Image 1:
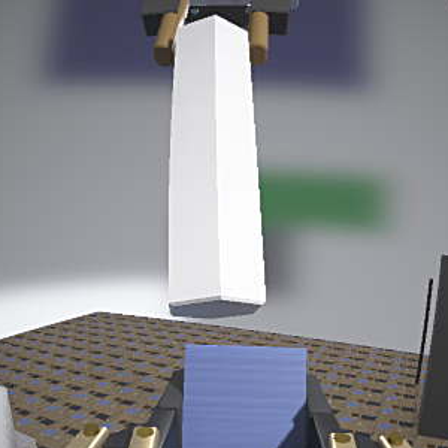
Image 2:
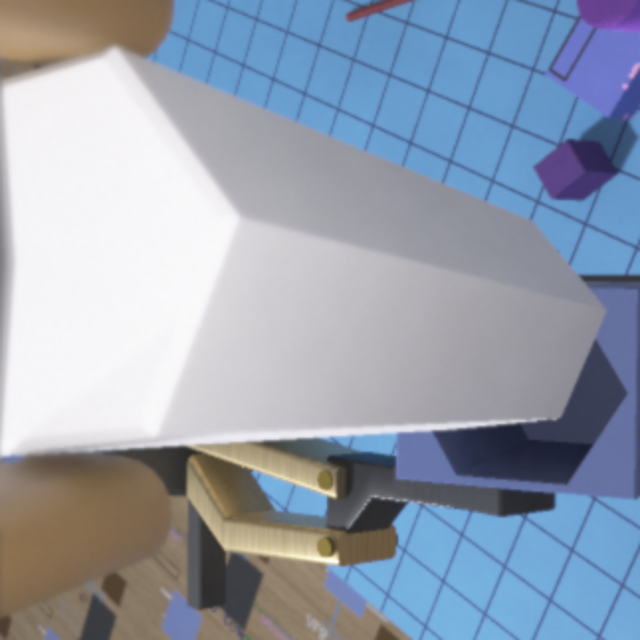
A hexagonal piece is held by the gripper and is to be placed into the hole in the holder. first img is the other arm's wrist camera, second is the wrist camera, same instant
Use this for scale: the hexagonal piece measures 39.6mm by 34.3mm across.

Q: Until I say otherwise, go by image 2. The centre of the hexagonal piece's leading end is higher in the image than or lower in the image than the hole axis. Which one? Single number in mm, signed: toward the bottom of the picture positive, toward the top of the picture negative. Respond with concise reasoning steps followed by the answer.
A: Tip at [490, 326], hole at [511, 387]
Gap along the axis ≈ 16.2 mm
Pushed straight in, it lands at [511, 323]
Its miss has a component of 64.1 px toward the top of the picture
Scale that way ≈ 5.34 px/mm
Offset = 64.1 / 5.34 = 12.0 mm
=> -12.0

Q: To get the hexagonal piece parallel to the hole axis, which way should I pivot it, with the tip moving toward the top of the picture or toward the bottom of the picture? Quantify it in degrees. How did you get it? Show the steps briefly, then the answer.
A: Tip at [490, 326]
50 mm back along its center line: [391, 311]
If it were straight, that would be at [405, 340]
The difference has a component of 28.5 px toward the top of the picture
At about 6.87 px/mm, that's 28.5 / 6.87 = 4.1 mm
Its rear end leans asin(4.1 / 50) = 5° that way, so its tip points toward the bottom of the picture
=> 5° up

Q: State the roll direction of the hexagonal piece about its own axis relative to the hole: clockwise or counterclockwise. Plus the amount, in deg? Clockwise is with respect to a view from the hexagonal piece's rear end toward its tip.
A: 10° counterclockwise
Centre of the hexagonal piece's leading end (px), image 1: [215, 310]
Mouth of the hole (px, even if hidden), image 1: [245, 354]
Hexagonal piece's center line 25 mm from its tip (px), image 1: [213, 247]
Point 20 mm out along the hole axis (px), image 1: [247, 301]
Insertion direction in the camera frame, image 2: [0.53, -0.03, 0.85]
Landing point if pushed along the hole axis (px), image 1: [213, 353]
